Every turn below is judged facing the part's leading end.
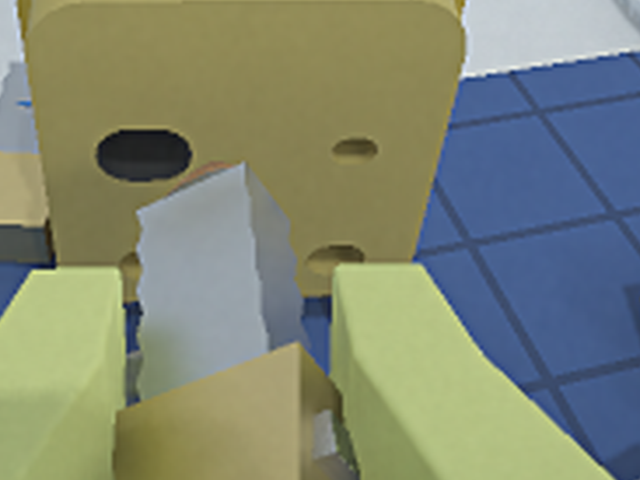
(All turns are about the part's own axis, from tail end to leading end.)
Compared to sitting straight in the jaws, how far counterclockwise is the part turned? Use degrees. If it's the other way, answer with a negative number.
-28.3
